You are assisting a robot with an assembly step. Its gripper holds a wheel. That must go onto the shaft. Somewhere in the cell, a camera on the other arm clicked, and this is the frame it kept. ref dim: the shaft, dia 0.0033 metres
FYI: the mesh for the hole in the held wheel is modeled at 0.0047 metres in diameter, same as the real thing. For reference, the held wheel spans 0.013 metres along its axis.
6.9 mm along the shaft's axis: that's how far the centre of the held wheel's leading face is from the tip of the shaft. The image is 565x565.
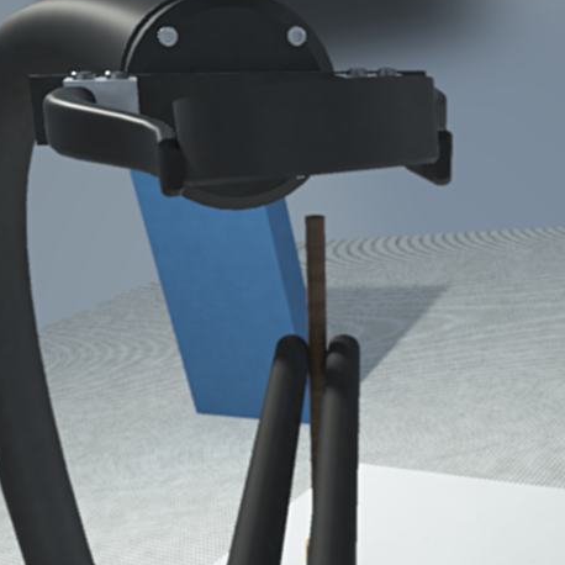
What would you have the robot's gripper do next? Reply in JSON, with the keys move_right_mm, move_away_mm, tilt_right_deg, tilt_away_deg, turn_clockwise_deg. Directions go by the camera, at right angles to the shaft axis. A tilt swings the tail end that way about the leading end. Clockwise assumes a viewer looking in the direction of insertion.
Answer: {"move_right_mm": 0.2, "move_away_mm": -1.0, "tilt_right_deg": 5, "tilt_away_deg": -8, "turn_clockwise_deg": 0}
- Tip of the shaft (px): (314, 216)
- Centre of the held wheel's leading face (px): (312, 173)
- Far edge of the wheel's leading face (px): (314, 172)
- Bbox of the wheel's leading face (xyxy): [184, 161, 439, 186]
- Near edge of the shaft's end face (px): (315, 218)
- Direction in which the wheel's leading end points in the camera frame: [0.09, 0.97, 0.21]
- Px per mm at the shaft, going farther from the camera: 1.2
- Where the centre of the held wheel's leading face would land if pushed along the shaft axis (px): (313, 215)
